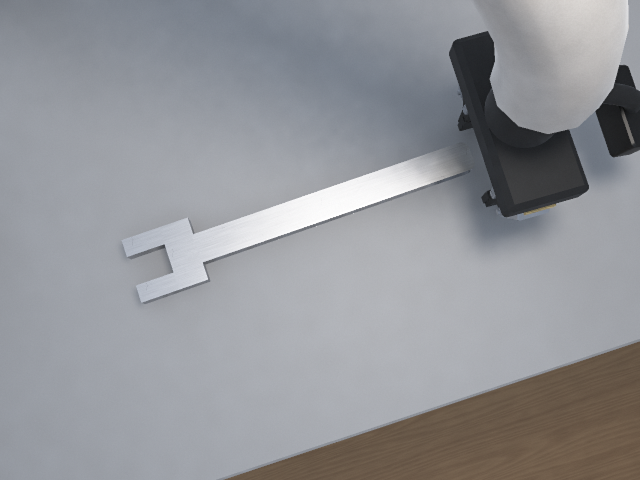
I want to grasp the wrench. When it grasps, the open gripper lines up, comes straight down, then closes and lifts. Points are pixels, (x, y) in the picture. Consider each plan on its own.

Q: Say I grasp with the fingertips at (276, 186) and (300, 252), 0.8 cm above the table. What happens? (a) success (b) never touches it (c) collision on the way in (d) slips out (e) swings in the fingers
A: a

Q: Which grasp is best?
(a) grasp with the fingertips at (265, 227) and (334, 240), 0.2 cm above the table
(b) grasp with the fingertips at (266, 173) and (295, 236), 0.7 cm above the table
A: (b)

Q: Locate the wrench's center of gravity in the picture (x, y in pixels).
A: (288, 218)

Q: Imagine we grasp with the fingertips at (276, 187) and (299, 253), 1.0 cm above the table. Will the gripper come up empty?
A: No.

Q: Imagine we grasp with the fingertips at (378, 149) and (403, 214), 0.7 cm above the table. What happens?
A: It swings in the fingers, since they grip too far from its center of mass.

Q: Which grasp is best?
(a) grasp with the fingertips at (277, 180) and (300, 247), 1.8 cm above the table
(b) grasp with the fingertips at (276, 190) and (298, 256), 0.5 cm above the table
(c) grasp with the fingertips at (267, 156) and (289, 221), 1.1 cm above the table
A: (b)
